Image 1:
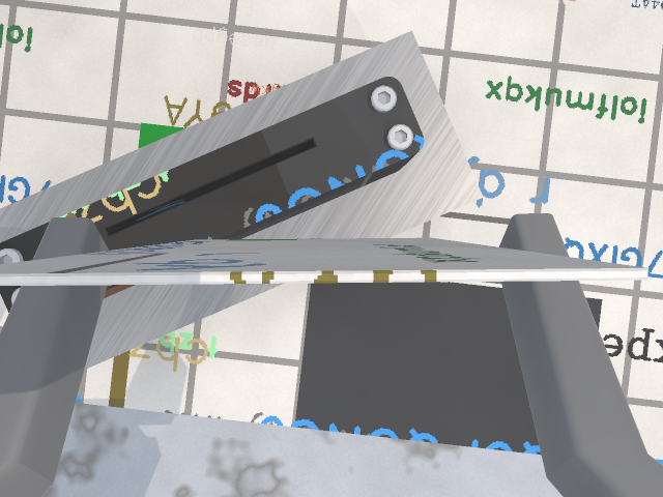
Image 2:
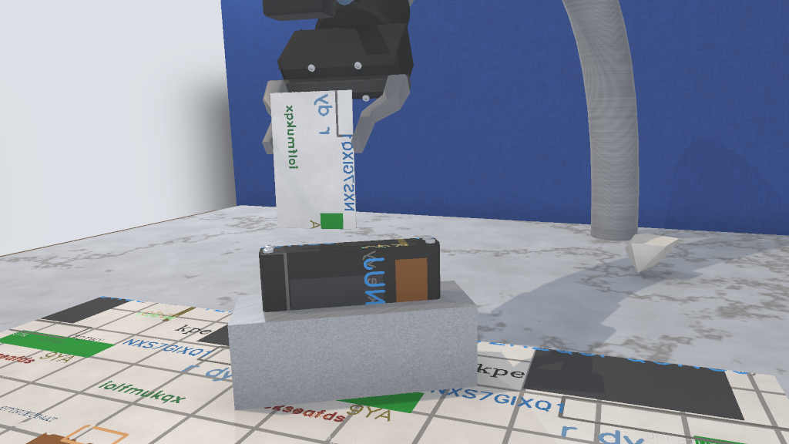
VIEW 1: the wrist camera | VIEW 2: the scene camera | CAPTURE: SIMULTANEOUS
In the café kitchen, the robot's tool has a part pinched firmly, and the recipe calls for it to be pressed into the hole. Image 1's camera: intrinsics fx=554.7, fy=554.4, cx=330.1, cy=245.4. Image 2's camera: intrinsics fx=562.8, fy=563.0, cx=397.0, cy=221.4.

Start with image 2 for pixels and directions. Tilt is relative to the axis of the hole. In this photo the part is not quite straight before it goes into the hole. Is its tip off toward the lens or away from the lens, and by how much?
Toward the lens, 2°
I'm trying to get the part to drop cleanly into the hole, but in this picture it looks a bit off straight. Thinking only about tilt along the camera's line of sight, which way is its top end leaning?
Away from the camera
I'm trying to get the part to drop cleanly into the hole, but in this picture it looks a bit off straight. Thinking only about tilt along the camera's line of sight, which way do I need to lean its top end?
Toward the camera
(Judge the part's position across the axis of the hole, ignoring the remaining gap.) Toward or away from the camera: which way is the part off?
Away from the camera
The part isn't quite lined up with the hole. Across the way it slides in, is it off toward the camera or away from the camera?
away
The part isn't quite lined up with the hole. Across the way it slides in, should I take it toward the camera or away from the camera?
toward
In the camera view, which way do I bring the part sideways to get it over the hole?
To the right
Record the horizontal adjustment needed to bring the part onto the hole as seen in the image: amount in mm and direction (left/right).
18.6 mm right
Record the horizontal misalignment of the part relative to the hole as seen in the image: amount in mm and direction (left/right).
18.6 mm left
